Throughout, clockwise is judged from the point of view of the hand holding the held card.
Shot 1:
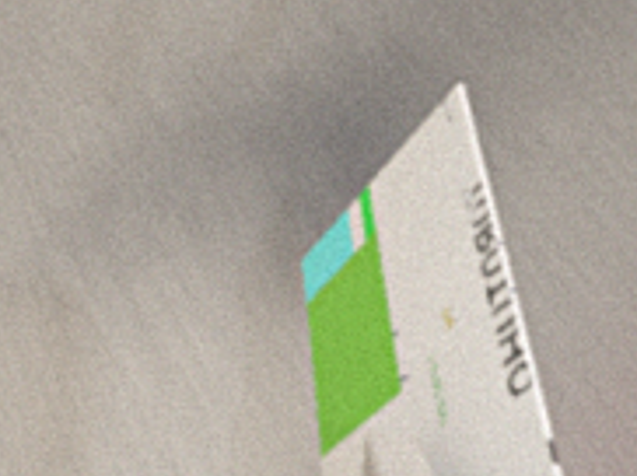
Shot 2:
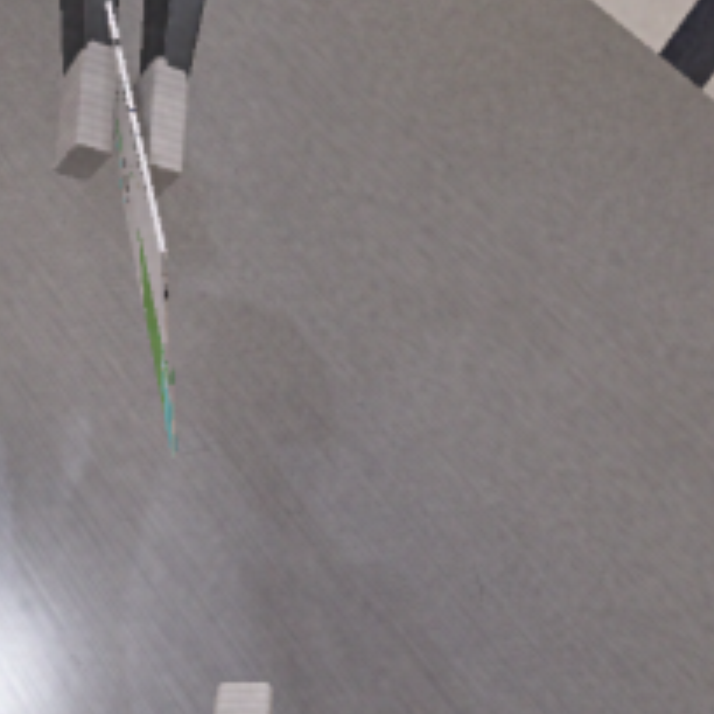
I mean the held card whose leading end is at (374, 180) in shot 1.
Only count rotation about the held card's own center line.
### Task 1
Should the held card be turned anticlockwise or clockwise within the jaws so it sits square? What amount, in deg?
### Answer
Anticlockwise, 24°
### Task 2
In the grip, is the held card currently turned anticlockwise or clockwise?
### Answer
Clockwise
